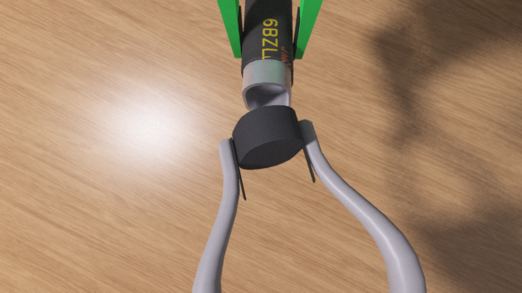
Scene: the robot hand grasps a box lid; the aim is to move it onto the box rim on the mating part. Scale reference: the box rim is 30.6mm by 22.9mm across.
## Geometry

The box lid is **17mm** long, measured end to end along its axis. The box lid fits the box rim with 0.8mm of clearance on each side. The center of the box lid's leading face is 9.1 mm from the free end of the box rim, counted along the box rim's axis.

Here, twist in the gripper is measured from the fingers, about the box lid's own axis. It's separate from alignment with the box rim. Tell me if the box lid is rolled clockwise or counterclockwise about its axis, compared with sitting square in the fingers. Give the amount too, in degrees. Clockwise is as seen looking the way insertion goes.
24° clockwise
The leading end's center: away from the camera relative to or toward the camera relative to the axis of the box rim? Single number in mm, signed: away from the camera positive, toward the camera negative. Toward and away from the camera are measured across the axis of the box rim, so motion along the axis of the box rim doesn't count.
7.6
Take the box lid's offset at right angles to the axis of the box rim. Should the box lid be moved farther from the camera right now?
No
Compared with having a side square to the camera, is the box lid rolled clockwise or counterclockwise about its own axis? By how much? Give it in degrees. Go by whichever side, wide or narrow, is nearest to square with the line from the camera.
25° clockwise
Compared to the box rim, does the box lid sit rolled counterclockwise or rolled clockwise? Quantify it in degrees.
24° clockwise
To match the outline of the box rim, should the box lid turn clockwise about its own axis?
no
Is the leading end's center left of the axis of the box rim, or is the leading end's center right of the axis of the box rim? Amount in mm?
1.9 mm left
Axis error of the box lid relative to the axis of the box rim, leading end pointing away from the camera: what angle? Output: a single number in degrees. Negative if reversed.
0
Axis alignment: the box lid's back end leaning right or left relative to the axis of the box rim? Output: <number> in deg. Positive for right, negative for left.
15
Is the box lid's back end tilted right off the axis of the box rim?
yes
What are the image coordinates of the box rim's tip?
[267, 100]
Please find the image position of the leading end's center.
[262, 124]
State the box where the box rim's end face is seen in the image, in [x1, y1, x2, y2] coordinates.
[242, 82, 291, 115]
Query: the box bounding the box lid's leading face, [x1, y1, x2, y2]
[231, 104, 294, 140]
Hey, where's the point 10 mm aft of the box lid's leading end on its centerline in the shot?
[267, 142]
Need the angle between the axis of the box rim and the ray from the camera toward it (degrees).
60
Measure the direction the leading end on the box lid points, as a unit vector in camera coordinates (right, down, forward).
[-0.23, -0.90, 0.36]
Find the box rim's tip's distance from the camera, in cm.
14.5 cm
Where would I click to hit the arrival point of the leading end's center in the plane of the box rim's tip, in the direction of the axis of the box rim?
[263, 108]
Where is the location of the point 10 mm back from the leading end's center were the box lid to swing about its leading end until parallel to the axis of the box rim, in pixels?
[262, 143]
